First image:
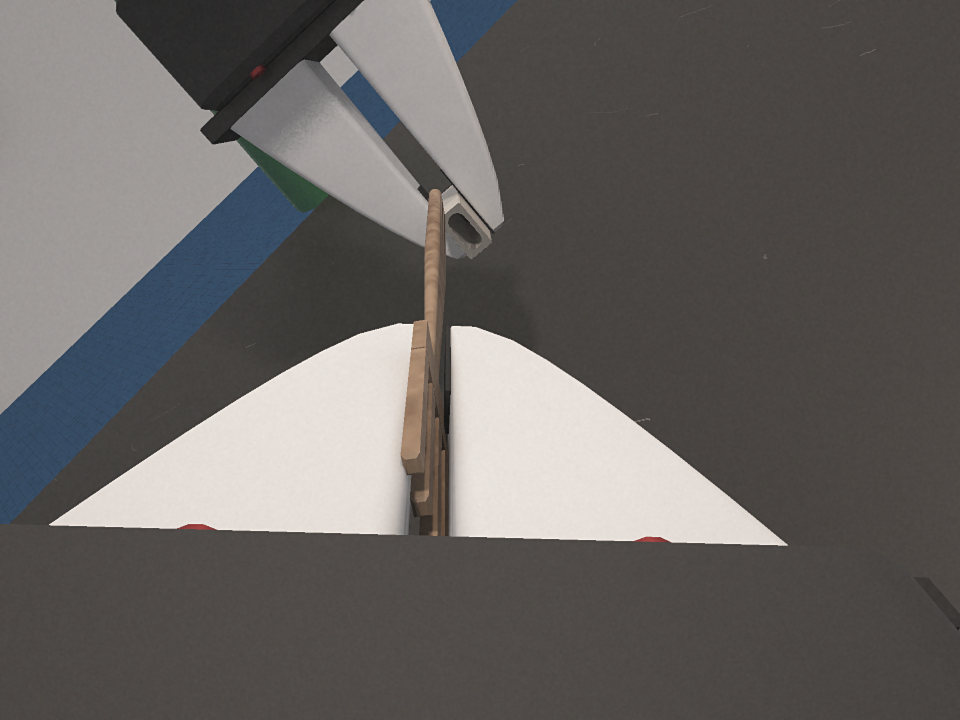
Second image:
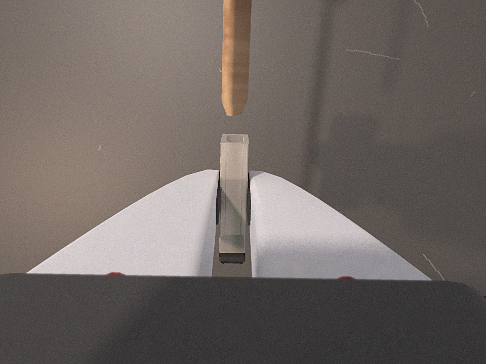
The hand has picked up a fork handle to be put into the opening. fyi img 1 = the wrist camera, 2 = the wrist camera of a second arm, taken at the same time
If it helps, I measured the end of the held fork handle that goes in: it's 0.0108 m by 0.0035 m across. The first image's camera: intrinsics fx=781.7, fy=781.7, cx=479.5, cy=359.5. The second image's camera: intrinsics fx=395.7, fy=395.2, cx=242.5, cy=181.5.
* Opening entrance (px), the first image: (465, 231)
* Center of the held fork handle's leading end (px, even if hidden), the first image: (437, 204)
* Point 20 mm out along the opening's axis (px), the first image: (466, 248)
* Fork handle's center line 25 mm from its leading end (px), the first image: (436, 226)
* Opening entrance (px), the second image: (234, 138)
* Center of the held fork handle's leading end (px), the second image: (234, 114)
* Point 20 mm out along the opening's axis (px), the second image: (236, 72)
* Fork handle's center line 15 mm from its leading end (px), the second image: (236, 58)
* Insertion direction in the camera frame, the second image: [-0.03, 0.96, 0.29]
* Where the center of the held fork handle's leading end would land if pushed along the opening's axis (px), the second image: (233, 146)
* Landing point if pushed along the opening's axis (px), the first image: (438, 198)
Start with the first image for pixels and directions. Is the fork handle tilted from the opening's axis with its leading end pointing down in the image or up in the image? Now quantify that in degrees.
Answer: Up, 1°
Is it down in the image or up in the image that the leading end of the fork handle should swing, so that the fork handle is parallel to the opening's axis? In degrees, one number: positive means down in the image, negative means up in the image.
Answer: 1
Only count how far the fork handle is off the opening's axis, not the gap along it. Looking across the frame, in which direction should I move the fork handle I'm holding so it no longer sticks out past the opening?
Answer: To the right.
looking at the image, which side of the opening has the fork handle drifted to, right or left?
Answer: left
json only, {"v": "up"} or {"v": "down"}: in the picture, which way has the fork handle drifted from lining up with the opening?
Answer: {"v": "up"}
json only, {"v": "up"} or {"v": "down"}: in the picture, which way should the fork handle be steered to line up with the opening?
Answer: {"v": "down"}
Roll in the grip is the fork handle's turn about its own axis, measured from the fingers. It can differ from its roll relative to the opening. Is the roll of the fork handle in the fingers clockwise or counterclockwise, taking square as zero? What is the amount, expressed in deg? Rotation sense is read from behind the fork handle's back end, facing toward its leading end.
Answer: Counterclockwise, 12°
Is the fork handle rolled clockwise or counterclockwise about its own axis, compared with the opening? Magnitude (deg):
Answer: Clockwise, 31°
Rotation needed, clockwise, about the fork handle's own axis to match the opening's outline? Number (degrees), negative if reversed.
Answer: -31
